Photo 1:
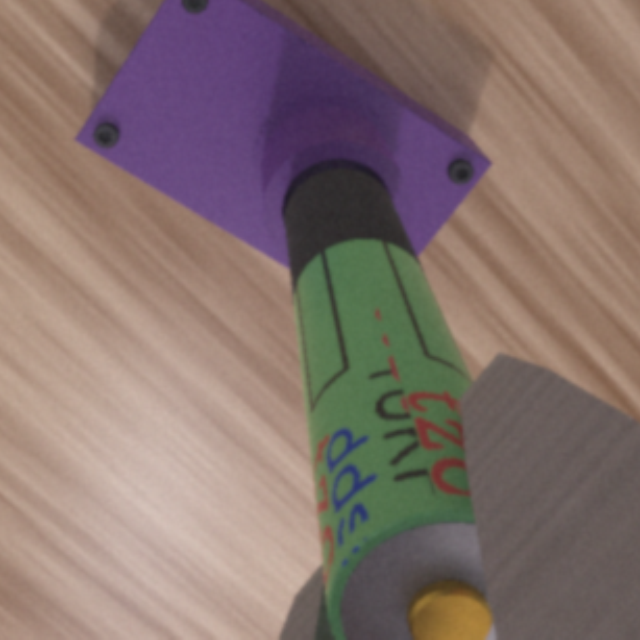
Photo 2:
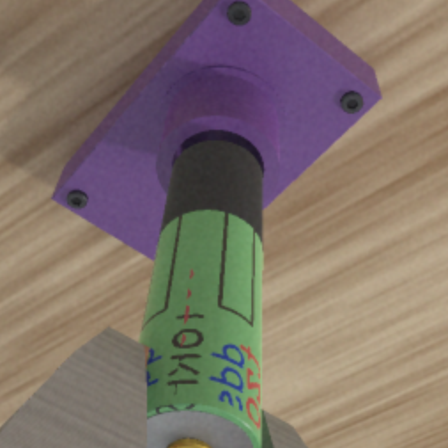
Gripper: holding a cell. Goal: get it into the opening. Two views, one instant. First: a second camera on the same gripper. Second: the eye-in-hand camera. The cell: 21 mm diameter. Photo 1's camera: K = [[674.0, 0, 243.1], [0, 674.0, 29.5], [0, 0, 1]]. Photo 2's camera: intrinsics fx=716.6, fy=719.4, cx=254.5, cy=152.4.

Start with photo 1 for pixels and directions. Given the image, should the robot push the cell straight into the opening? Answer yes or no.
Yes. It's lined up and straight, so push it straight in.
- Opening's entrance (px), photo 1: (337, 210)
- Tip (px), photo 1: (339, 219)
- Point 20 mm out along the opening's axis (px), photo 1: (353, 268)
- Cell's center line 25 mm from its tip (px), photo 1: (361, 299)
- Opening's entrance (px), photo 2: (218, 169)
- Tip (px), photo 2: (217, 178)
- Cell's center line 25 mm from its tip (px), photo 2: (210, 250)
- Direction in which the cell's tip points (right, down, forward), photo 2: [0.01, -0.54, 0.84]
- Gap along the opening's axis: 3.5 mm
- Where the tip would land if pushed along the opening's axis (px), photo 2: (218, 169)
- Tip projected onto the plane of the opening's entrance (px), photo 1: (337, 210)
